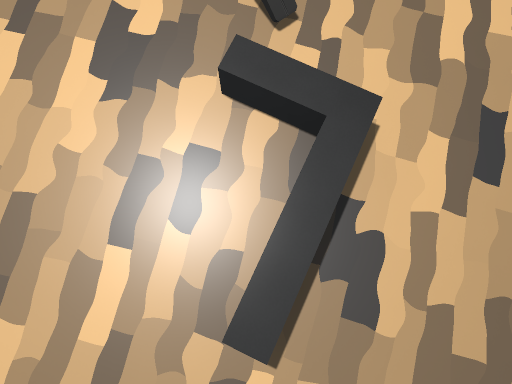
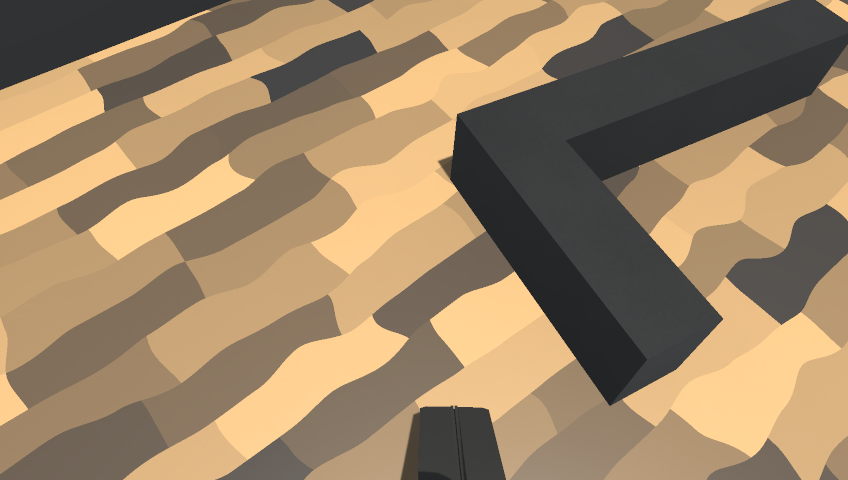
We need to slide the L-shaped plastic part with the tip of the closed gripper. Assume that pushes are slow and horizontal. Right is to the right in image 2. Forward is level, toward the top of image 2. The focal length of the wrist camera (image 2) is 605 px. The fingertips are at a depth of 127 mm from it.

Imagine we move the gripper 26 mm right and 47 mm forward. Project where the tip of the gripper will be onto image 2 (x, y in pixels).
[547, 234]

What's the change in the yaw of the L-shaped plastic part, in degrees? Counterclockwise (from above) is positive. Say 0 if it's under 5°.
0
